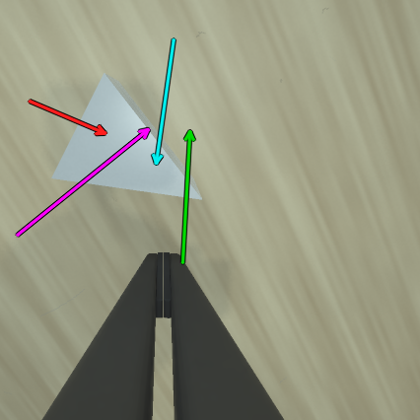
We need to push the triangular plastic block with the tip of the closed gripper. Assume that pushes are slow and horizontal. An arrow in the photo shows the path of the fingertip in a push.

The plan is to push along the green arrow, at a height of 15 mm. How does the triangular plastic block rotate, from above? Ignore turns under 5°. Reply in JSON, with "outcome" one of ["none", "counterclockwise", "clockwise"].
{"outcome": "counterclockwise"}
